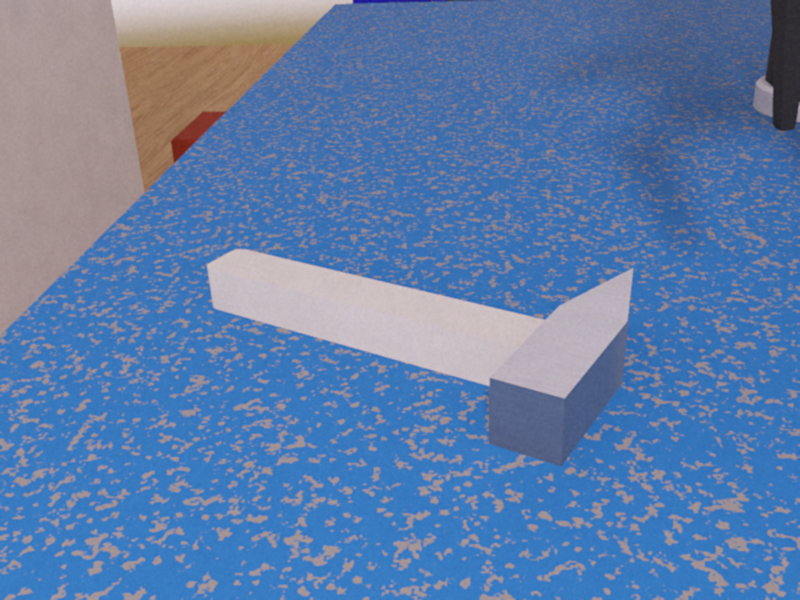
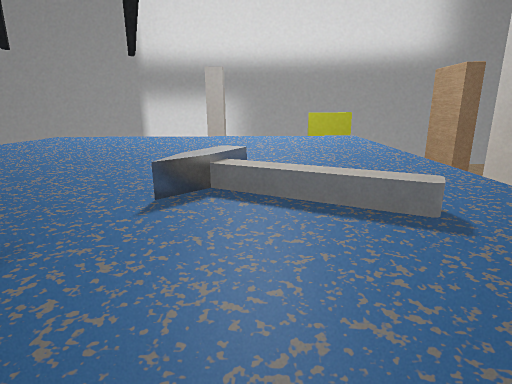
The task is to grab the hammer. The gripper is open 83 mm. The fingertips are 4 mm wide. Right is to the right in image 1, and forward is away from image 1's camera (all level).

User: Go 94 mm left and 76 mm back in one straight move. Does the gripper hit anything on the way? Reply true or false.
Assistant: false
